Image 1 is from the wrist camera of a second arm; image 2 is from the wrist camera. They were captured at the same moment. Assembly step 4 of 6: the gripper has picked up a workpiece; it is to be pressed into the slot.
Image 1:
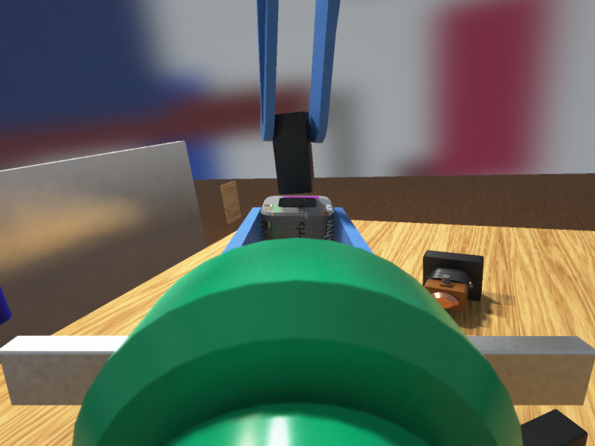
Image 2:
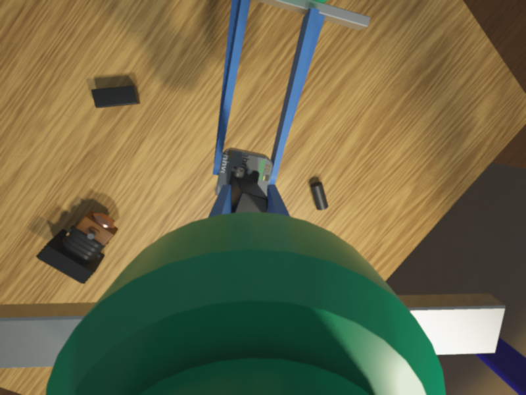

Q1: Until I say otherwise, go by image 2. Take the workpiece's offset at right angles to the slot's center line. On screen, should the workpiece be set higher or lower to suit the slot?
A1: higher
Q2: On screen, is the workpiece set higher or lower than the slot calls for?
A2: lower
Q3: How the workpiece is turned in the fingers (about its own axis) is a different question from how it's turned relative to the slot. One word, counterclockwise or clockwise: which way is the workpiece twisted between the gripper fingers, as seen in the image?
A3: clockwise
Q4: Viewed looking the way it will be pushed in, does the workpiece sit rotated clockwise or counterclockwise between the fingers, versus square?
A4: clockwise
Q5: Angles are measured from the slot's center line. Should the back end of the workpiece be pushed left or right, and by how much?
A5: Left, 6°
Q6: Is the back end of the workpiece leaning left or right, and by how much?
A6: Right, 6°
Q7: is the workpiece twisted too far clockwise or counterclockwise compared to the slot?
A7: clockwise
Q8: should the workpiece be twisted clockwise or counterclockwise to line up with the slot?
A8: counterclockwise
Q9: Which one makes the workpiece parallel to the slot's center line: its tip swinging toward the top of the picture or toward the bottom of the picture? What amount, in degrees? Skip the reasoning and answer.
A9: 1° down
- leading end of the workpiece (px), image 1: (297, 190)
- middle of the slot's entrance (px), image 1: (297, 202)
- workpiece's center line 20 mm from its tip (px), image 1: (293, 153)
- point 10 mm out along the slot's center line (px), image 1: (297, 184)
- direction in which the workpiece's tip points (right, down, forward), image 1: [0.10, 0.95, 0.31]
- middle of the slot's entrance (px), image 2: (243, 182)
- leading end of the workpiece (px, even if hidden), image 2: (242, 191)
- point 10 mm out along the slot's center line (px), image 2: (244, 185)
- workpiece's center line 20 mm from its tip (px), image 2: (246, 199)
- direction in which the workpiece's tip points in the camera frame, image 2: [-0.19, -0.28, 0.94]
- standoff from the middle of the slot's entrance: 5.5 mm
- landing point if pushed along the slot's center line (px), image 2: (242, 189)
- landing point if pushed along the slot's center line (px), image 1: (297, 199)
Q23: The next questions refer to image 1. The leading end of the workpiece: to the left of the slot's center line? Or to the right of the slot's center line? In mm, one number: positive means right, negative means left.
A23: 0.0
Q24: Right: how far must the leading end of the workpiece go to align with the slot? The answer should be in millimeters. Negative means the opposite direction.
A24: 0.0
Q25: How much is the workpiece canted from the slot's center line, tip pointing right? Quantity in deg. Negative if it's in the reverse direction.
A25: 6
